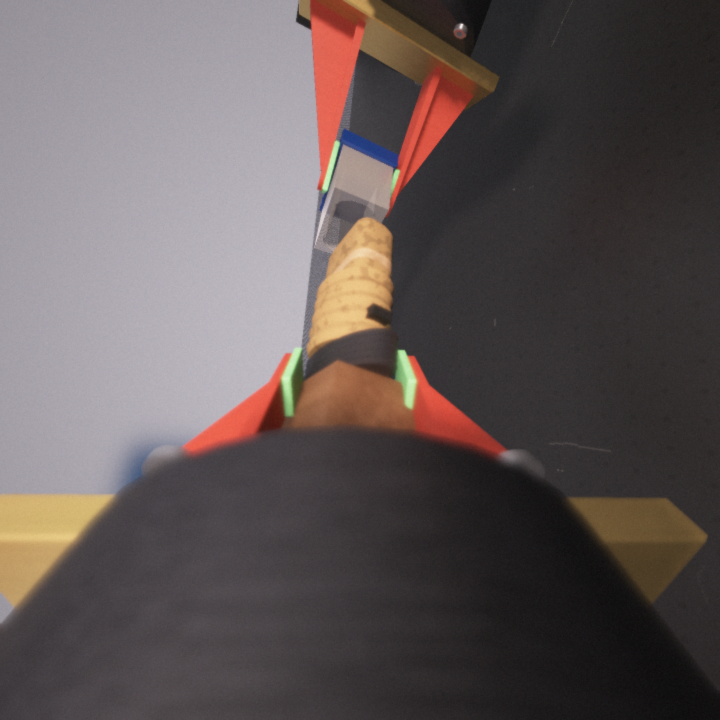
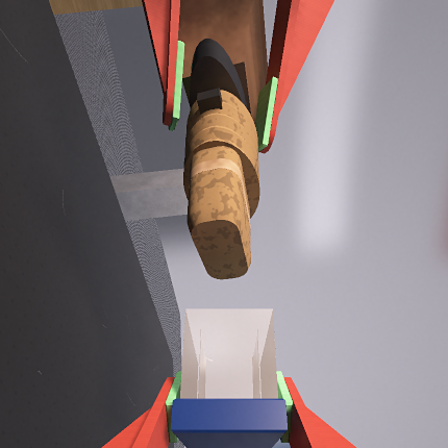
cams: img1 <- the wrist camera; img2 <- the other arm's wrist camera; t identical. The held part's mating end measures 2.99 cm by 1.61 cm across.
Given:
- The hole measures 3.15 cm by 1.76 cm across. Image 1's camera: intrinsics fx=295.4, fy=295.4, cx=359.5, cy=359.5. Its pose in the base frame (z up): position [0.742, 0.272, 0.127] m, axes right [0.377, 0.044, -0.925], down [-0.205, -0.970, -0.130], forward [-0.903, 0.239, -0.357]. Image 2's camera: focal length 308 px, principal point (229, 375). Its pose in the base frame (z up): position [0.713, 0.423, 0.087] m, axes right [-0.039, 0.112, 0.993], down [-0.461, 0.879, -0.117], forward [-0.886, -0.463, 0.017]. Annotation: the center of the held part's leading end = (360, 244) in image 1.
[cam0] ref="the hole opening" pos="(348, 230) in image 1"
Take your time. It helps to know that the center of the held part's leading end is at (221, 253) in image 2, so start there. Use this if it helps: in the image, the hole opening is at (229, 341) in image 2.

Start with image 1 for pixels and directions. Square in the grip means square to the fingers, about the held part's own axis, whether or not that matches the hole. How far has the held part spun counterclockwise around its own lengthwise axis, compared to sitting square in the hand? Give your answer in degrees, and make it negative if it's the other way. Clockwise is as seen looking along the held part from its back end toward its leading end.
-31

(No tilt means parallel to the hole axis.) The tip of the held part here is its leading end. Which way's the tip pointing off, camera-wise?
Away from the camera.

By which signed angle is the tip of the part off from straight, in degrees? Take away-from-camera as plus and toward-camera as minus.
+3°

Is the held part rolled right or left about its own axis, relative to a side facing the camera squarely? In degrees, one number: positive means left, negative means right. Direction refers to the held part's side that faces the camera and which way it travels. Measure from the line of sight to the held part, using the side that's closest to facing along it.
-28

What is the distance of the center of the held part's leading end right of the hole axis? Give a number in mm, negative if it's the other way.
+6.2

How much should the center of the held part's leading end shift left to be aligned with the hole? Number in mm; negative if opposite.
+6.2

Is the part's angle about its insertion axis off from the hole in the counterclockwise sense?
No.

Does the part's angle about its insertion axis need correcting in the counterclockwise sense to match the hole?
Yes.

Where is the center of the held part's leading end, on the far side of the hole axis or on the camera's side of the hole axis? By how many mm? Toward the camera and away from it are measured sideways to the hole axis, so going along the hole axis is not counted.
camera's side, 16.1 mm

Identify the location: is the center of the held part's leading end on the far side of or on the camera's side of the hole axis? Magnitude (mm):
camera's side, 16.1 mm
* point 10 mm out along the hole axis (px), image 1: (345, 247)
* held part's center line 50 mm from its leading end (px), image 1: (346, 357)
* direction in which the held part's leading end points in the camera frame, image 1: [0.09, -0.90, 0.42]
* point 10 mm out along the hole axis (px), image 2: (229, 315)
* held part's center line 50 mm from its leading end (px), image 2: (223, 140)
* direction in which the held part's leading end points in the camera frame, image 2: [0.00, 0.95, -0.32]
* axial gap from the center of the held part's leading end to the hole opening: 21.9 mm
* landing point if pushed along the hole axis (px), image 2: (220, 313)
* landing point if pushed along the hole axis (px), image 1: (366, 204)
